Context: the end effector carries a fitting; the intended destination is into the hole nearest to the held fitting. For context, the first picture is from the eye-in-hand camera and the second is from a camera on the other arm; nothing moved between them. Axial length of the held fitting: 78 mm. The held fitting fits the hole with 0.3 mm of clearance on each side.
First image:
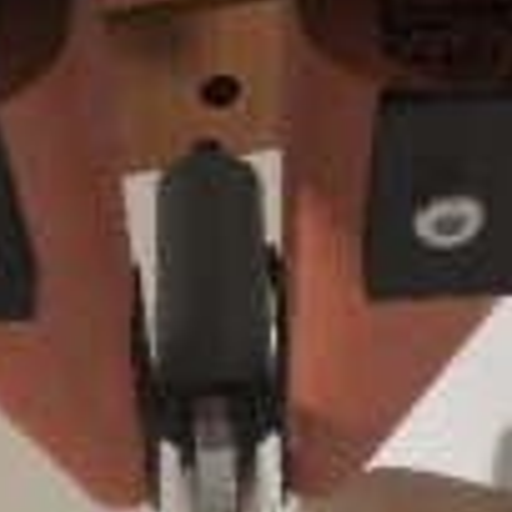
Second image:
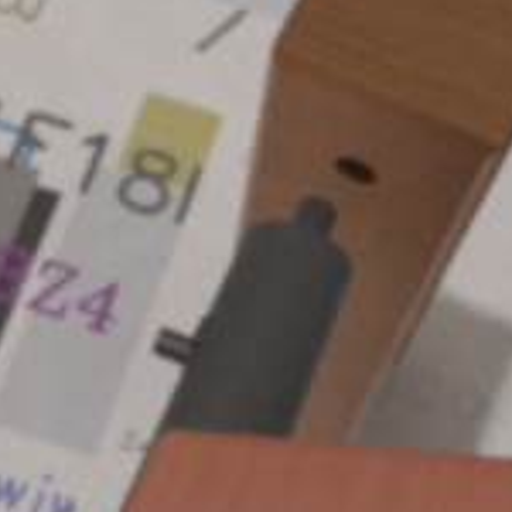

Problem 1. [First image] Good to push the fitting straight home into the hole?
Not yet. Tilt the fitting's back end 8.9° to the right and 5.6° away from the viewer, pivoting on its leading end. Shift the fitting 4 mm to the right and 1 mm toward the viewer. Then push it straight in.
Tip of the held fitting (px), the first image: [207, 152]
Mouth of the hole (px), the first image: [220, 91]
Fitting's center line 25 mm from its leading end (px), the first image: [212, 304]
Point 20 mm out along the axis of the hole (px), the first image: [254, 208]
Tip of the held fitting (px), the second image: [317, 210]
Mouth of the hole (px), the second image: [355, 170]
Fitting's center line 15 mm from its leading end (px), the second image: [272, 317]
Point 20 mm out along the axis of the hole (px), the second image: [284, 317]
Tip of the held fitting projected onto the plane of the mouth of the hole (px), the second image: [346, 151]
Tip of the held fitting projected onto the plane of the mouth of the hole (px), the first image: [194, 106]
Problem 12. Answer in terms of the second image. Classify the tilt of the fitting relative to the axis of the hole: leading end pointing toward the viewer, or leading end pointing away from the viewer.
Away
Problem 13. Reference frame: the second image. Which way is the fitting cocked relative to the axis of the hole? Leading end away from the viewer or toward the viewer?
Away
